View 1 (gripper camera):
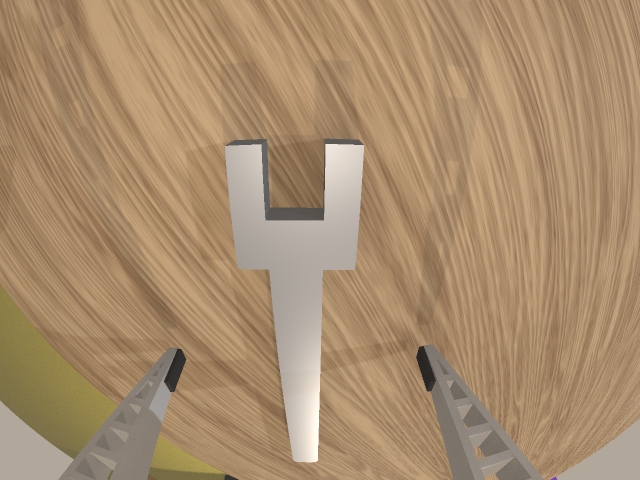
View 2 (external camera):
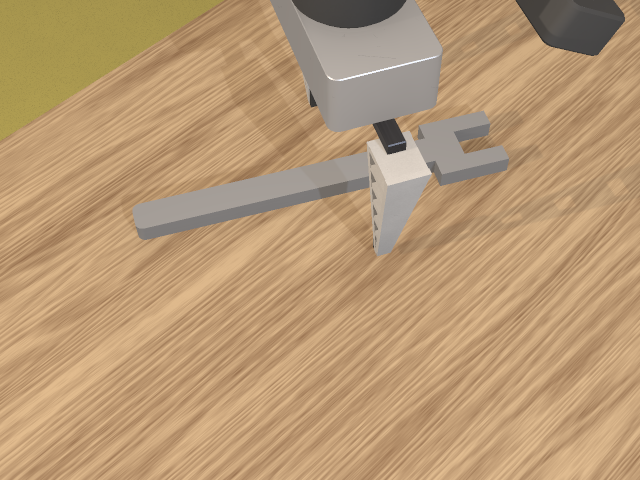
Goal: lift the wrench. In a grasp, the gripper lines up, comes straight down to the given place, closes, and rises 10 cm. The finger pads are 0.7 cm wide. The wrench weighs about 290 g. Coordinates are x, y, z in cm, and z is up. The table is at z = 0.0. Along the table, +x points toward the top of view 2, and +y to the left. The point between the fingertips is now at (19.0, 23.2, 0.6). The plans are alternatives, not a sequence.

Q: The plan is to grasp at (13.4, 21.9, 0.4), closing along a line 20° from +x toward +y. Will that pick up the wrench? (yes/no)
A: no

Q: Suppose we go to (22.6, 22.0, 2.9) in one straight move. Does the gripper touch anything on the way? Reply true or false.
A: false

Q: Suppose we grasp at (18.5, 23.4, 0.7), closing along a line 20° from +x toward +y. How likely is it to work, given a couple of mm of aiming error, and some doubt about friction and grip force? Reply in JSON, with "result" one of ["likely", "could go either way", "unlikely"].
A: {"result": "likely"}

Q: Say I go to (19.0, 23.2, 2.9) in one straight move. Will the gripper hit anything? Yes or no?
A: No

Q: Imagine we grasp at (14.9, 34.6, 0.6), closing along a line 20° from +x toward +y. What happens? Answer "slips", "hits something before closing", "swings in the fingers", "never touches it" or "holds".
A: never touches it

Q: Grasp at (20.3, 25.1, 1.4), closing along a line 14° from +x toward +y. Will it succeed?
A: No
